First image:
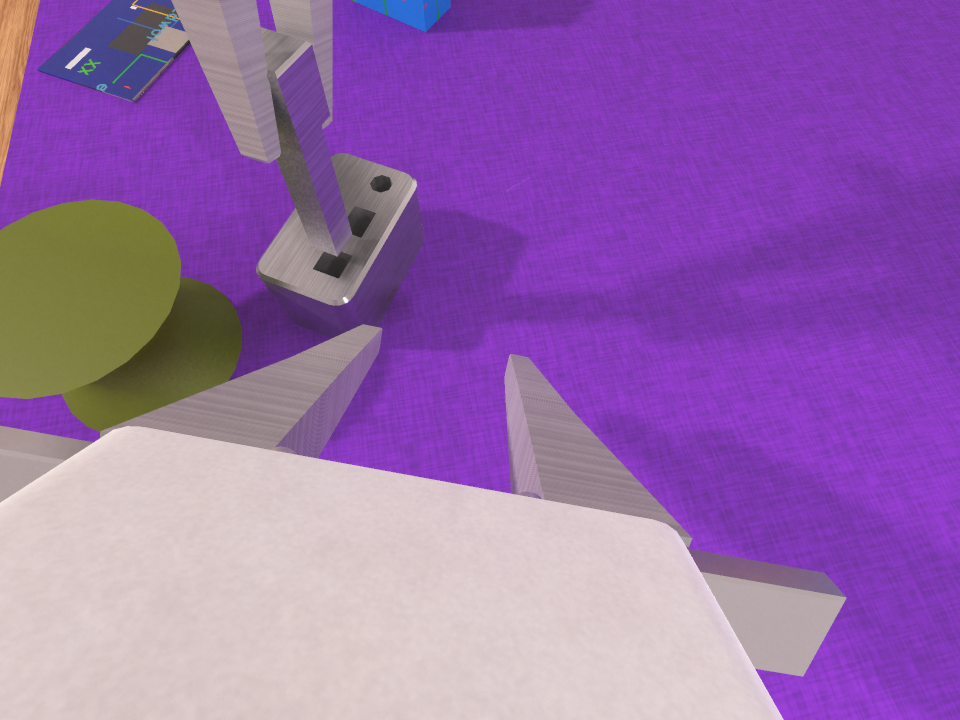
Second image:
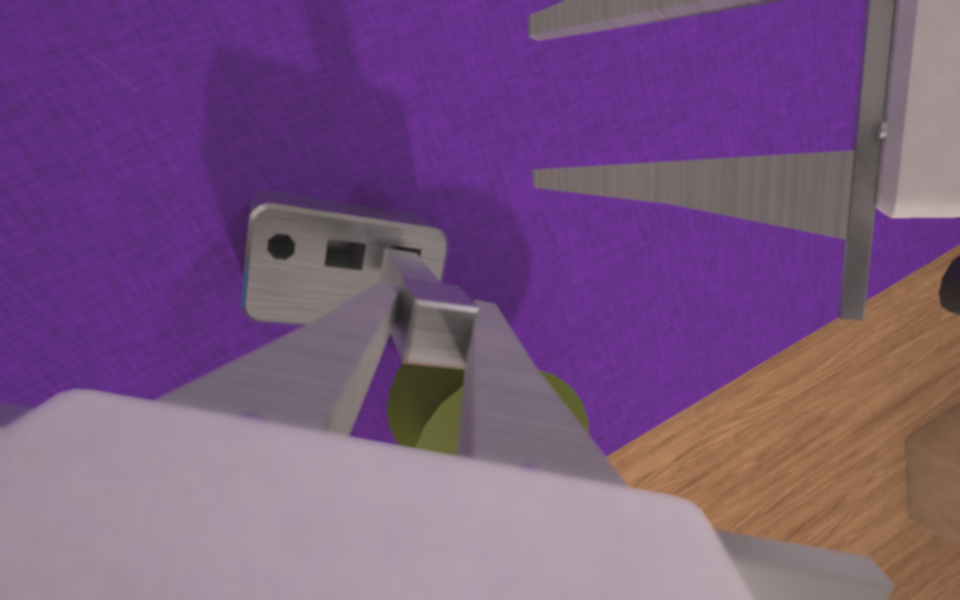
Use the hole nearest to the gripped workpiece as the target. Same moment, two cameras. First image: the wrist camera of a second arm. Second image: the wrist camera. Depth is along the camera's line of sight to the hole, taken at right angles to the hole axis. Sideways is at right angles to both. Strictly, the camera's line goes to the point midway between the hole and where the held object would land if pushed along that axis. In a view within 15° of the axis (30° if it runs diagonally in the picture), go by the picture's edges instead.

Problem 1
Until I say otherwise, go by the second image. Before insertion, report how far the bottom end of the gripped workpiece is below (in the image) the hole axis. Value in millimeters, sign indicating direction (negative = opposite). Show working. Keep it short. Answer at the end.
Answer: Leading end at (398, 266), hole at (404, 262)
Gap along the axis ≈ 9.2 mm
Pushed straight in, it lands at (393, 260)
Its miss has a component of 2.4 px toward the top of the picture
Scale that way ≈ 2.49 px/mm
Offset = 2.4 / 2.49 = 1.0 mm
Final answer: -1.0
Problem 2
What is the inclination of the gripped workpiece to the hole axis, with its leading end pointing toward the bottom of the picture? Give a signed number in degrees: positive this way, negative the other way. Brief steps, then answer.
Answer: Leading end at (398, 266)
50 mm back along its center line: (421, 304)
If it were straight, that would be at (434, 305)
The difference has a component of 2.2 px toward the top of the picture
At about 3.21 px/mm, that's 2.2 / 3.21 = 0.7 mm
Its rear end leans asin(0.7 / 50) = 1° that way, so its leading end points toward the bottom of the picture
Final answer: +1
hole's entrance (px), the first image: (332, 262)
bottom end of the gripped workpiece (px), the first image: (332, 240)
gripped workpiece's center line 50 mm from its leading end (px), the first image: (296, 136)
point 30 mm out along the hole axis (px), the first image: (311, 215)
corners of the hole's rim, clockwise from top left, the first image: (326, 246), (352, 255), (338, 278), (312, 269)
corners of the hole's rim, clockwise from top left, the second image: (391, 245), (421, 249), (416, 278), (386, 275)
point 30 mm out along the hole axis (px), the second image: (423, 282)
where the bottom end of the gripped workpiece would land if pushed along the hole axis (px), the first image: (337, 254)
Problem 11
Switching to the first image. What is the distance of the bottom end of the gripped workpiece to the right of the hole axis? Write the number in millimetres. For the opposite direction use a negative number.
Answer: +3.3
